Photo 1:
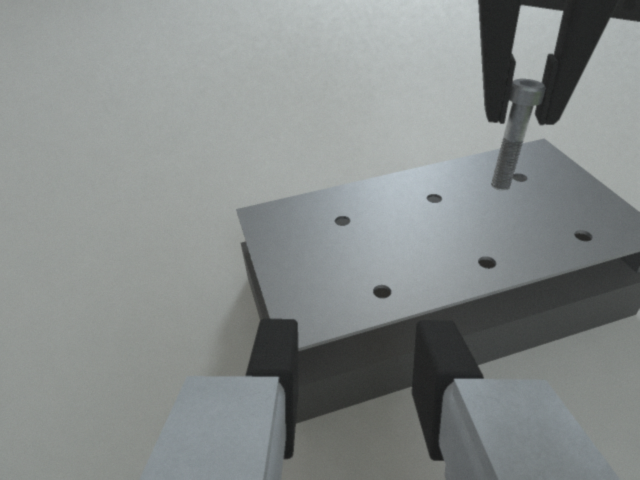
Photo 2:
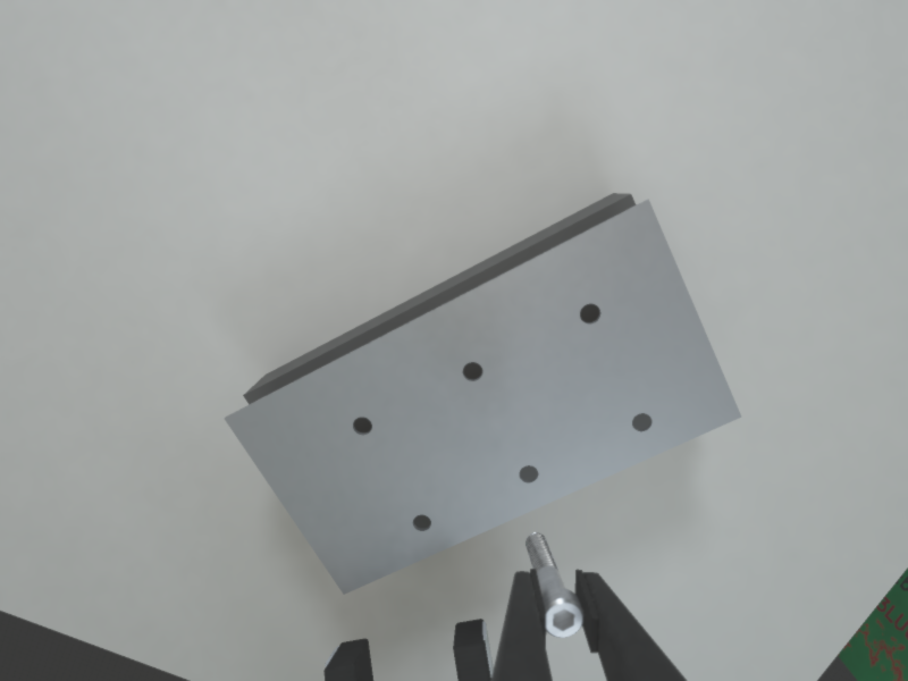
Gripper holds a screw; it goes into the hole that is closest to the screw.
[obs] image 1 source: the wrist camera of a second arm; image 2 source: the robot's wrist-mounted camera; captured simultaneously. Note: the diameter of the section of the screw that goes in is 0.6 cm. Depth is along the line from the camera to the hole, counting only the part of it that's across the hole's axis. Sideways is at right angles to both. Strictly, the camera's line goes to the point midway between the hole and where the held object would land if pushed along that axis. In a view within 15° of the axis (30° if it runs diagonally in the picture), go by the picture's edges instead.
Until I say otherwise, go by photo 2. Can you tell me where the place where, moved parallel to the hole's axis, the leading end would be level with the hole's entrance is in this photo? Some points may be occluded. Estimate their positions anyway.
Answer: (523, 478)
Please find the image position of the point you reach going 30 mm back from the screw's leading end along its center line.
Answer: (561, 613)
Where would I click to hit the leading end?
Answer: (535, 542)
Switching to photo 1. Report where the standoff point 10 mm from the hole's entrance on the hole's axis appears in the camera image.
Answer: (492, 241)
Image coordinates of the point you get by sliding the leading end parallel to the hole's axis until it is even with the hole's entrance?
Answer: (482, 264)
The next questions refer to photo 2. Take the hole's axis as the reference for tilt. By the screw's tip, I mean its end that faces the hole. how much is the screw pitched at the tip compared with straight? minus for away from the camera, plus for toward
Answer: -5°
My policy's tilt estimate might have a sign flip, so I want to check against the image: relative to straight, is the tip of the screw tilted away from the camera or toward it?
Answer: The tip is tilted away from the camera.
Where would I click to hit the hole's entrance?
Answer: (528, 474)
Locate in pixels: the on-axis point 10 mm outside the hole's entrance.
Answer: (532, 490)
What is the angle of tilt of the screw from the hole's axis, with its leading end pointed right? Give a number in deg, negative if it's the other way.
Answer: -5
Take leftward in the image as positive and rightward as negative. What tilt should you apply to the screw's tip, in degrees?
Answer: -5°
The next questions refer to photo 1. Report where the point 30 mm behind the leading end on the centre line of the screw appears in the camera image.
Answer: (526, 91)
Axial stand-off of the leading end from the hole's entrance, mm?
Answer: 34 mm
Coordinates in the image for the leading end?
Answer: (500, 186)
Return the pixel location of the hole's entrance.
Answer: (487, 262)
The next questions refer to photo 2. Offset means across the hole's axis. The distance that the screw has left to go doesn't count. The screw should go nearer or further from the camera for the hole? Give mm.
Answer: Nearer, 1 mm.
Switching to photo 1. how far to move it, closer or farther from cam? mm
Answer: farther, 2 mm
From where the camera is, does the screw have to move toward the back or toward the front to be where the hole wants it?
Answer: back
